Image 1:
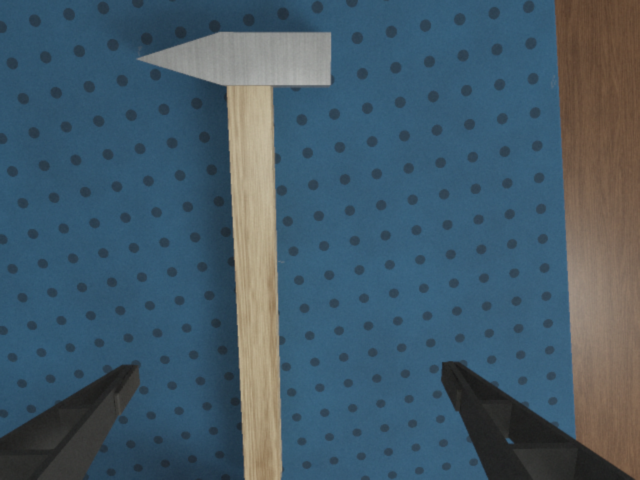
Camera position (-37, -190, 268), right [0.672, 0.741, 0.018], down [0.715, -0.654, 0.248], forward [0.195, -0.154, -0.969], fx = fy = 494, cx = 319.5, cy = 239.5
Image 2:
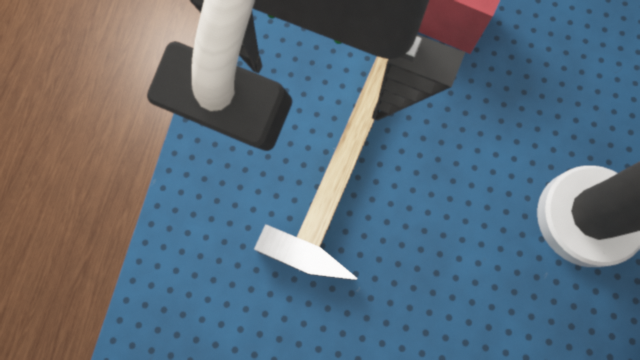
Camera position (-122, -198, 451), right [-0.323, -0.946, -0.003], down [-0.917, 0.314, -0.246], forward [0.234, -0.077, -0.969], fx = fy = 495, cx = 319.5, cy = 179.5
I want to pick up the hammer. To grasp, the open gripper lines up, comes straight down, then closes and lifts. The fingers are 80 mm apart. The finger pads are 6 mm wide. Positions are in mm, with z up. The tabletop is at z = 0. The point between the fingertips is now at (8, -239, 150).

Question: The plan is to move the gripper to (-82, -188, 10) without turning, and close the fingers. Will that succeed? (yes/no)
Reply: no

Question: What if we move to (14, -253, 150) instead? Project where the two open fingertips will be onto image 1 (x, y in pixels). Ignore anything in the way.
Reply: (118, 420) and (413, 416)

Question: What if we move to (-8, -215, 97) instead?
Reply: (201, 227) and (425, 226)
